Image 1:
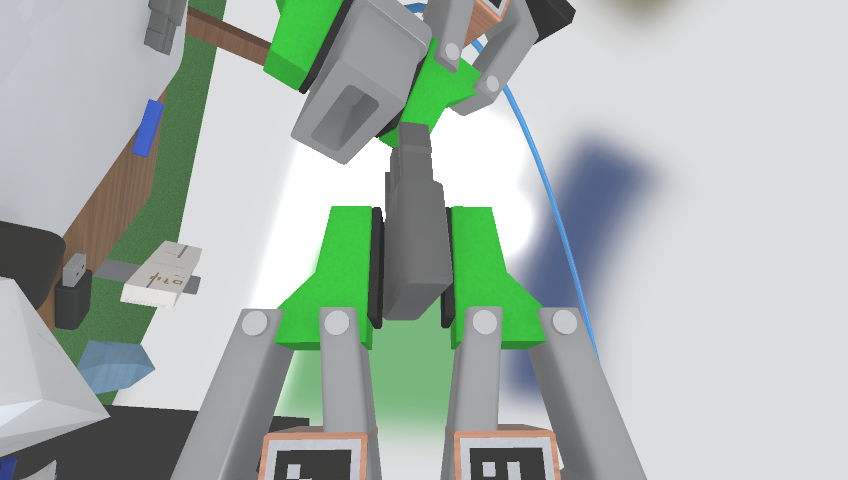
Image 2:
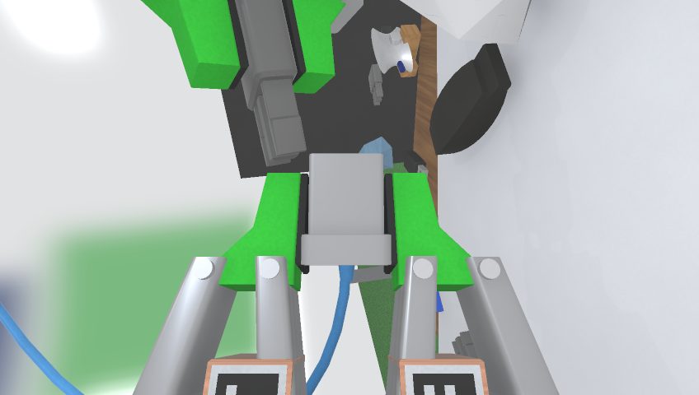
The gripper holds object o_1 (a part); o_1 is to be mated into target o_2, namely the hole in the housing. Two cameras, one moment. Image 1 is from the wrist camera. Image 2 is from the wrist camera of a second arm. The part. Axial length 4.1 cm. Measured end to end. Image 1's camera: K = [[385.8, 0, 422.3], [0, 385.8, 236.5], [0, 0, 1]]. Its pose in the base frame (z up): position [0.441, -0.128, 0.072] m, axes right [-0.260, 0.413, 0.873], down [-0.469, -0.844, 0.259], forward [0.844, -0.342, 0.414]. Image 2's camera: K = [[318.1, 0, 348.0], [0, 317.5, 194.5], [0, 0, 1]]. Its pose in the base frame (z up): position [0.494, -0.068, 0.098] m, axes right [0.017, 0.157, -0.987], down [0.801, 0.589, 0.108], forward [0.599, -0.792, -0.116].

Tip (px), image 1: (404, 152)
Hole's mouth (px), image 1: (342, 121)
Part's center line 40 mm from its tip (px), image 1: (412, 300)
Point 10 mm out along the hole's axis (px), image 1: (330, 152)
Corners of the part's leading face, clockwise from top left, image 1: (399, 120), (429, 124), (408, 178), (383, 176)
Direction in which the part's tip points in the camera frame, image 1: [-0.07, -0.90, 0.44]
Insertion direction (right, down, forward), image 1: [0.20, -0.88, 0.43]
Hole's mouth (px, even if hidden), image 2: (346, 168)
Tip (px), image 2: (284, 159)
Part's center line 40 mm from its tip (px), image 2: (251, 13)
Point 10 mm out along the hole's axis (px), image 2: (346, 134)
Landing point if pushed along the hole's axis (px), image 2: (284, 165)
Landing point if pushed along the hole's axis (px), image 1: (406, 147)
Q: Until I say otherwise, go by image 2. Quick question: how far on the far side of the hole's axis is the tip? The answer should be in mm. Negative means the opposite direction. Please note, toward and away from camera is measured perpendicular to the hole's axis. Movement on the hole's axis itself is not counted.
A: -2.6
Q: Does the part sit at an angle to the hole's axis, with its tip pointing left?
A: No
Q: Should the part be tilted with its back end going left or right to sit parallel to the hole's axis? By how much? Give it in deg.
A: Right, 13°
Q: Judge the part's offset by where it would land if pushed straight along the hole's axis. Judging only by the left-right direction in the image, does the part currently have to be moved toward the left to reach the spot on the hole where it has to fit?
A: No
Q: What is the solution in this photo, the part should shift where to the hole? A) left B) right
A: B
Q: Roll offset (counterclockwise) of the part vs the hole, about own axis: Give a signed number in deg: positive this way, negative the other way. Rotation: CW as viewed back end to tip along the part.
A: 21
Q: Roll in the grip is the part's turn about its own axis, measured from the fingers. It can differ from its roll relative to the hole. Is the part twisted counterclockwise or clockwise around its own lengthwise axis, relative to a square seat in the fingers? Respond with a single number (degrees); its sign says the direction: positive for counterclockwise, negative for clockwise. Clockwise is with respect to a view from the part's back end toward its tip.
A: -13
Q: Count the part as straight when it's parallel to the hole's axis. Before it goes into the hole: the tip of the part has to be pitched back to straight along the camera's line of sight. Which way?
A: Toward the lens
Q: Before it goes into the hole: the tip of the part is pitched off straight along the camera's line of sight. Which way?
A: Away from the lens
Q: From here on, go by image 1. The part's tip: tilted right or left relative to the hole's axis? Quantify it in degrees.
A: Left, 14°
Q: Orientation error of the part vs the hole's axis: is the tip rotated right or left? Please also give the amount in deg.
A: Left, 14°
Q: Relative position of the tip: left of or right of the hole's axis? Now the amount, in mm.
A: Right, 17.4 mm
